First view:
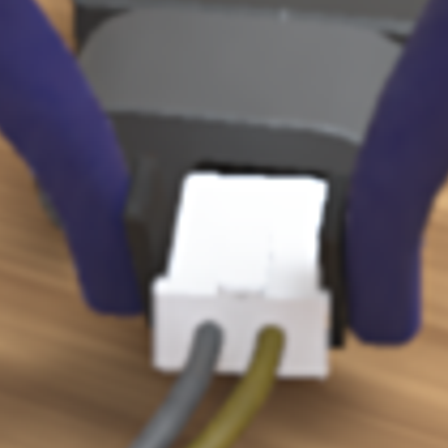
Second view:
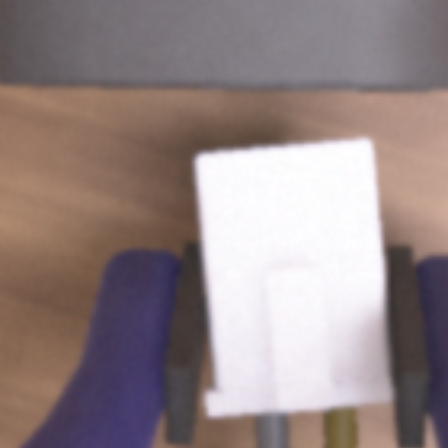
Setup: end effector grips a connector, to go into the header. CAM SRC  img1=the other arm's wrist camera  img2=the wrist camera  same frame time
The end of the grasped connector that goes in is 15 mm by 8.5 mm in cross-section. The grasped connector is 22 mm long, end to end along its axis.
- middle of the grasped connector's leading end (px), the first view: [258, 213]
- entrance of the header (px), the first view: [266, 202]
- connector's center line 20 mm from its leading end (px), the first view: [242, 322]
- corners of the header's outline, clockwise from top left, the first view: [193, 159], [340, 174], [338, 245], [195, 229]
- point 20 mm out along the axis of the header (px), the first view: [231, 315]
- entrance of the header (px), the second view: [284, 88]
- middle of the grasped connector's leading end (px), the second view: [283, 148]
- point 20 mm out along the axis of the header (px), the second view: [280, 314]
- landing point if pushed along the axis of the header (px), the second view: [284, 88]
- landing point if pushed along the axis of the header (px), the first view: [266, 185]
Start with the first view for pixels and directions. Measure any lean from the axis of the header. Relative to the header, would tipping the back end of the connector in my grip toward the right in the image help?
No
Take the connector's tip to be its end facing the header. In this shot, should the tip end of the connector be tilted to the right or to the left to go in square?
It should be tilted to the right.
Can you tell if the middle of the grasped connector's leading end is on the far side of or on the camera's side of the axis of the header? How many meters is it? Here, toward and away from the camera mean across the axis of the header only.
camera's side, 0.0022 m
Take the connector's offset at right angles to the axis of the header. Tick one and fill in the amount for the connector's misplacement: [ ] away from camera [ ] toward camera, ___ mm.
Toward camera, 2.2 mm
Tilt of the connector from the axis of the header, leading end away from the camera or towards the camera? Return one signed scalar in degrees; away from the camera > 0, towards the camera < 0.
5
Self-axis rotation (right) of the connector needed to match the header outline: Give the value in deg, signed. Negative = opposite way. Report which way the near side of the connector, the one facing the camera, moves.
0
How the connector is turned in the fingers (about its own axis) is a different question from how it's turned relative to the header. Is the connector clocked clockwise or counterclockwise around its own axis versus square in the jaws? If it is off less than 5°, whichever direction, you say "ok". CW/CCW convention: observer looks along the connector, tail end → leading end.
ok
